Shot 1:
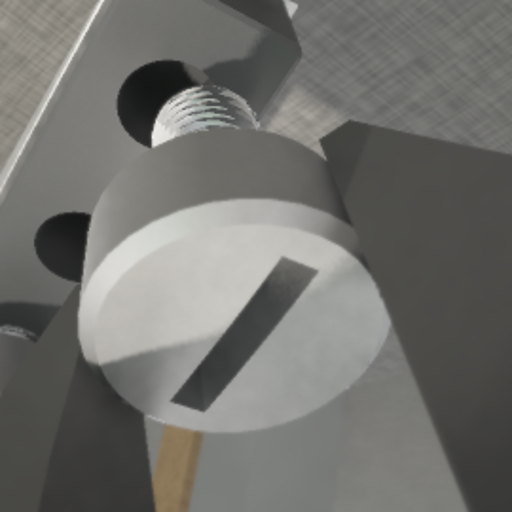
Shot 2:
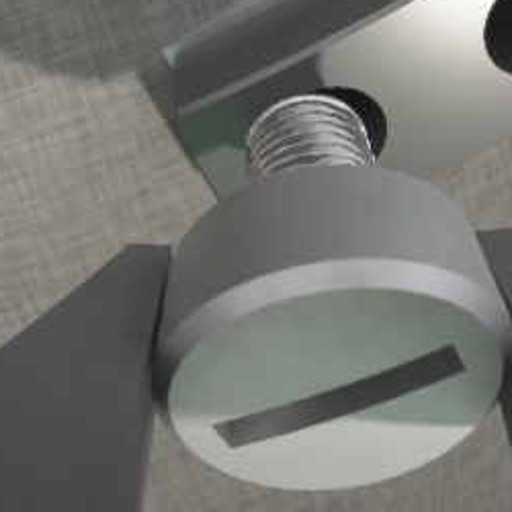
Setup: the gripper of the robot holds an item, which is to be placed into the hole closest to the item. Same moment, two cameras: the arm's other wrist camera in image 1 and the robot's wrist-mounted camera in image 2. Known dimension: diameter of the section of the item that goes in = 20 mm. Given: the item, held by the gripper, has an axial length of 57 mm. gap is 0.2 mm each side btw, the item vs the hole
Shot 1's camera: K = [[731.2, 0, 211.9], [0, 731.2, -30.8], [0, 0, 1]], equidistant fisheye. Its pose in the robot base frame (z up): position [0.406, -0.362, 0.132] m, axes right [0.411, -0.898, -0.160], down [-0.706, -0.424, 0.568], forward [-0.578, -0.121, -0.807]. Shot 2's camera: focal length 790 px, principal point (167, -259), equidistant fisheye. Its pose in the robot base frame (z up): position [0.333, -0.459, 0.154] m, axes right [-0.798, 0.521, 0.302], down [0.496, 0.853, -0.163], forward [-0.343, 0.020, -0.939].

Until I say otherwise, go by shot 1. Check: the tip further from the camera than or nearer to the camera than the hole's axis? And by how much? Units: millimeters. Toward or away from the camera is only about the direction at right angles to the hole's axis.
0.2 mm further

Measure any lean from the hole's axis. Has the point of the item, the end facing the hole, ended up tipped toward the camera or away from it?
Away from it

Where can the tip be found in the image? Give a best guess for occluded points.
(205, 131)

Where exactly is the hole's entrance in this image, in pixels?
(168, 107)

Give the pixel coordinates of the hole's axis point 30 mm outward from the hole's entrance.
(162, 192)

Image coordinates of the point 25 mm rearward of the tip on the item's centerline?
(217, 202)

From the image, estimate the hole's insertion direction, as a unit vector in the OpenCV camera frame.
[-0.02, -0.28, 0.96]

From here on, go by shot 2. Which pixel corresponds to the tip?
(306, 143)

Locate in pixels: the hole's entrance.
(330, 137)

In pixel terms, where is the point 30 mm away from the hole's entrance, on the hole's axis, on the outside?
(365, 233)

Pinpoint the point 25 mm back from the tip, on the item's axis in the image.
(317, 232)

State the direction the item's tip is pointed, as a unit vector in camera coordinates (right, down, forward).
[0.10, -0.02, 1.00]

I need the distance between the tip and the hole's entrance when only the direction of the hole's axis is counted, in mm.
9.2

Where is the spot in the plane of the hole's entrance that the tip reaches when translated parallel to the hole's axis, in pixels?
(299, 118)

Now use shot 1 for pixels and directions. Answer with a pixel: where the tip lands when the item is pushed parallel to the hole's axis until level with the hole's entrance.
(205, 108)
